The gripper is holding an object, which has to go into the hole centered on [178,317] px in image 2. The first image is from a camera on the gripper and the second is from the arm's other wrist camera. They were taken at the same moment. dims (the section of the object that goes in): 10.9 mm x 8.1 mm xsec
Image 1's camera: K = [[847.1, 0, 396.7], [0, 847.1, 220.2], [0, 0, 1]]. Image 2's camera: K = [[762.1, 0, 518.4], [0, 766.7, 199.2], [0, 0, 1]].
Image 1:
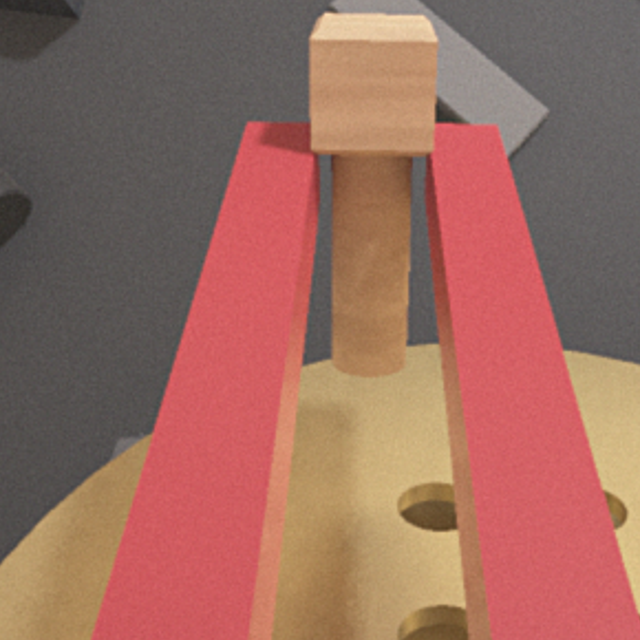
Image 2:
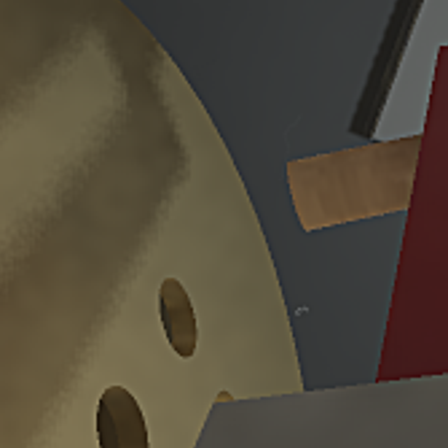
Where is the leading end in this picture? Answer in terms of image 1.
(369, 362)

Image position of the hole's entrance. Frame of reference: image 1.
(438, 506)

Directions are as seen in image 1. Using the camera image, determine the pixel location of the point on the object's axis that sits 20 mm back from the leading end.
(370, 237)

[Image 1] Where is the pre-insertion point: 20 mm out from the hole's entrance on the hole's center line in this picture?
(445, 399)

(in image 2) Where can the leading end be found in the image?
(298, 196)

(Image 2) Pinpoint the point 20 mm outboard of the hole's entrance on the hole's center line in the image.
(317, 293)

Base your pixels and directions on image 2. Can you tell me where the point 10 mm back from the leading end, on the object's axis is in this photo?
(365, 182)

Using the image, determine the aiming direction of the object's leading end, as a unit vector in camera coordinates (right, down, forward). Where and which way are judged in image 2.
[-0.97, 0.21, -0.09]

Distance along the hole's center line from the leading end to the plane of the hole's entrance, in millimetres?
18.7 mm

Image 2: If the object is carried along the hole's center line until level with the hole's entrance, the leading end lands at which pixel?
(171, 218)

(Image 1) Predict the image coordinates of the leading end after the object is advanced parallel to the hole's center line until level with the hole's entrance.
(368, 458)

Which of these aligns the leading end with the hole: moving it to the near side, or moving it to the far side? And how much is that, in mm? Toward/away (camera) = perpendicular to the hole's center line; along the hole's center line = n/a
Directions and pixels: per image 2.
3.0 mm to the near side

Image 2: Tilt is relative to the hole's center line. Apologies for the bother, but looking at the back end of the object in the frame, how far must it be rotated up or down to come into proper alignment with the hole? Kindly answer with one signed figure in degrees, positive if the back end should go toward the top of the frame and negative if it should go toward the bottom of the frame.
-3°

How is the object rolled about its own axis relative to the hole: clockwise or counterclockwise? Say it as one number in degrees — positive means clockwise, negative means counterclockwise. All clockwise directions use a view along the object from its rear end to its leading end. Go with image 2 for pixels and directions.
-1

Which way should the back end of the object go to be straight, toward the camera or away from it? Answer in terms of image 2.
Toward the camera, by 5°.

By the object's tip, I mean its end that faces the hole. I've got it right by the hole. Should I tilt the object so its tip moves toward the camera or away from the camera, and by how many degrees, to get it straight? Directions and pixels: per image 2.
Tip away from the camera, 5°
